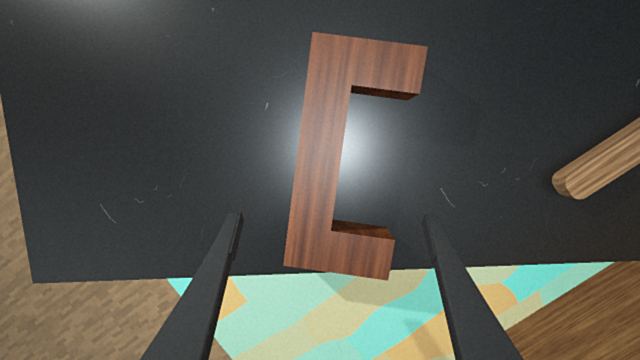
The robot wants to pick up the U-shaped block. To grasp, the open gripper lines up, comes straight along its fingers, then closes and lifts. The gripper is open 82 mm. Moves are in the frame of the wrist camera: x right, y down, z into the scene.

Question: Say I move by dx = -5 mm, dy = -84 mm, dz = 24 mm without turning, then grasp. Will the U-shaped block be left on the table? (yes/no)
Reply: yes
